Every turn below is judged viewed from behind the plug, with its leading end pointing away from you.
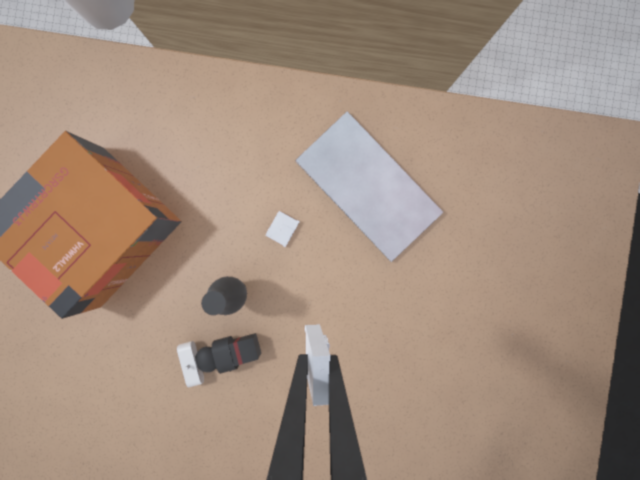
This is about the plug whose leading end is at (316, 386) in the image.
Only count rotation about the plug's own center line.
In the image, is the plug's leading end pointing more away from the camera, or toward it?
away
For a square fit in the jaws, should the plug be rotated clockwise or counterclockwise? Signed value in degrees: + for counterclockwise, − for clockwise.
-8
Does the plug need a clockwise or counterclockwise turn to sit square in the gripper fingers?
clockwise
